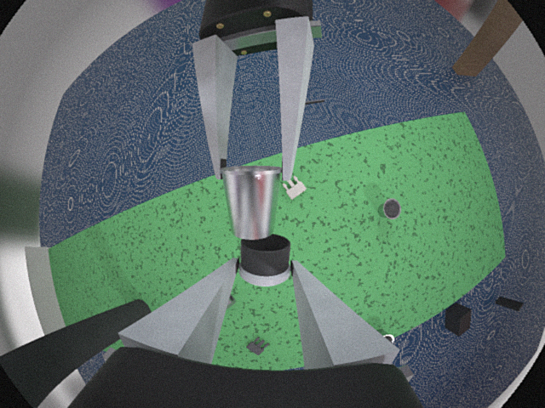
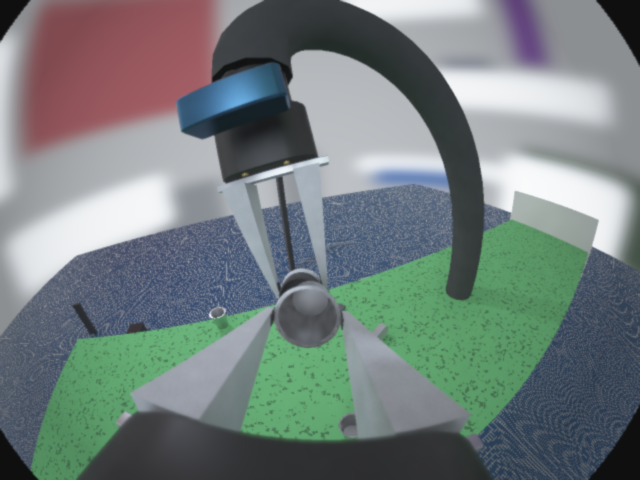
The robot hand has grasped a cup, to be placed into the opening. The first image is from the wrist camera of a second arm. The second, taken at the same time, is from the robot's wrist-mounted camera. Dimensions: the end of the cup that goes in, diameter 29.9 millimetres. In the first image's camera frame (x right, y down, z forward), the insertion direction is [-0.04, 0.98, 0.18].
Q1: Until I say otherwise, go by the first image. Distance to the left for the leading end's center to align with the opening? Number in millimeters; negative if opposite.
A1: -9.5
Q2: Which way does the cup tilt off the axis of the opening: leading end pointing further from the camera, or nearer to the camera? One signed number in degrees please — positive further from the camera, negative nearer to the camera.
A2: 4
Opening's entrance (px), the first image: (265,241)
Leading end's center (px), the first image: (252,230)
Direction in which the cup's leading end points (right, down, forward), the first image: [0.00, 0.97, 0.25]
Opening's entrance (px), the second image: (299,297)
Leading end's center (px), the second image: (310,299)
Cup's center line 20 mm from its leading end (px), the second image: (309,306)
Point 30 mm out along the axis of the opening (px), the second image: (295,312)
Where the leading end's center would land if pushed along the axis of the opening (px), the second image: (310,295)
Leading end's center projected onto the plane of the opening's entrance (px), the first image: (252,240)
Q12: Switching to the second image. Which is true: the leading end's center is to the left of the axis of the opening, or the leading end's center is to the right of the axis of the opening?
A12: Right
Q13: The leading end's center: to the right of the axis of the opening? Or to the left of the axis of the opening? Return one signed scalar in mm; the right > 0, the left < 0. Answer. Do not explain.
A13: 8.6
